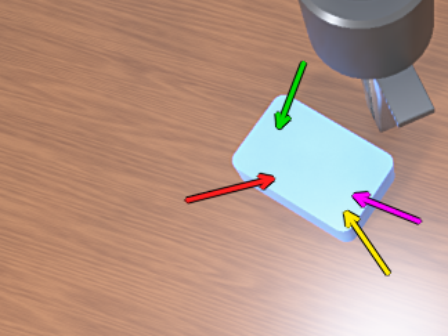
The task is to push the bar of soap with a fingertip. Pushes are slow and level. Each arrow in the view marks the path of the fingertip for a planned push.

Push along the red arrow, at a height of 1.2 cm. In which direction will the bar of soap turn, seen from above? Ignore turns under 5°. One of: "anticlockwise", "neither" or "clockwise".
clockwise
